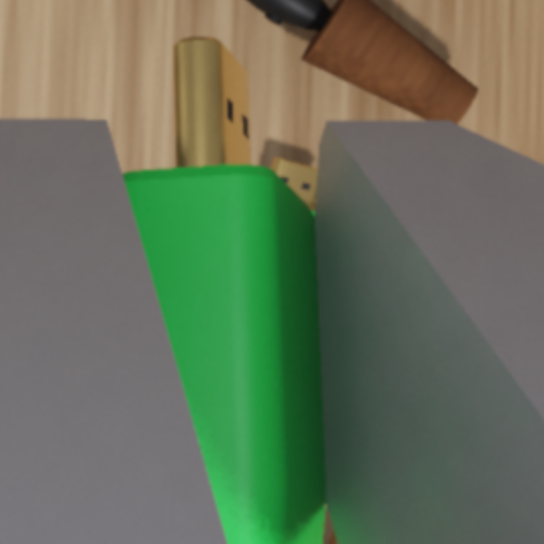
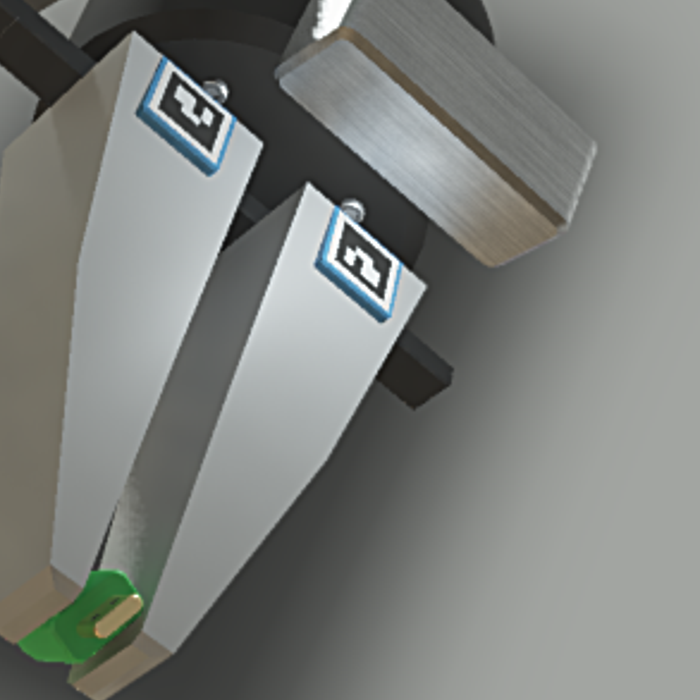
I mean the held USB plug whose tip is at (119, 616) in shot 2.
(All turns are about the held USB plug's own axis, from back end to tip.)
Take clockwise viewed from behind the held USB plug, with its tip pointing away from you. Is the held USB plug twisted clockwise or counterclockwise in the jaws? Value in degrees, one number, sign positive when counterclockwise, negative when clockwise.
19
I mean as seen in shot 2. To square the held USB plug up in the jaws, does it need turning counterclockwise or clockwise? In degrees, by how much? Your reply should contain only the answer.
counterclockwise, 19 degrees
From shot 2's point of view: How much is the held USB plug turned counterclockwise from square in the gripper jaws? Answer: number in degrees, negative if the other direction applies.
-19
